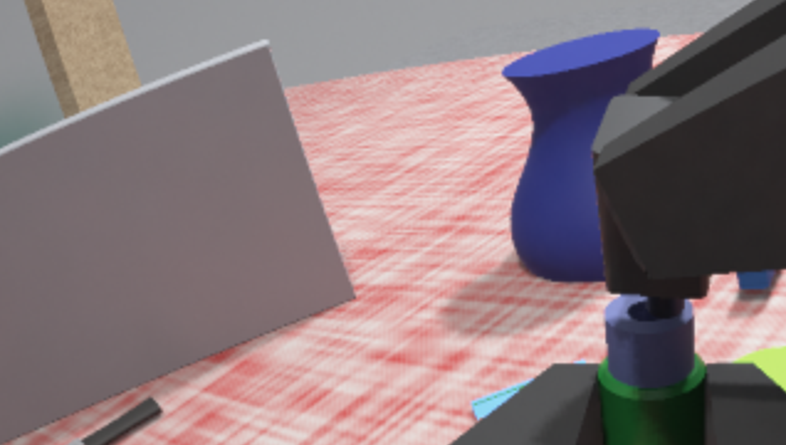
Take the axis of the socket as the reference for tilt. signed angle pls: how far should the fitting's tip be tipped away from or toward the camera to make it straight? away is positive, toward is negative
-12°

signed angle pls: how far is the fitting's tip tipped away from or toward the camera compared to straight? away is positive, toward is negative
+12°

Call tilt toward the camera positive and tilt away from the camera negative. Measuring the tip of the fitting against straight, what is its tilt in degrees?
-12°

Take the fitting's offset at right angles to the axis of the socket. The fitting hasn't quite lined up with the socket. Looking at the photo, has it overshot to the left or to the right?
It has overshot to the right.

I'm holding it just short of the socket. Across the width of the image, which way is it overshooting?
To the right.

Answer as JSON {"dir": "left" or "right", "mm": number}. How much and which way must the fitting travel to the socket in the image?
{"dir": "left", "mm": 2.3}
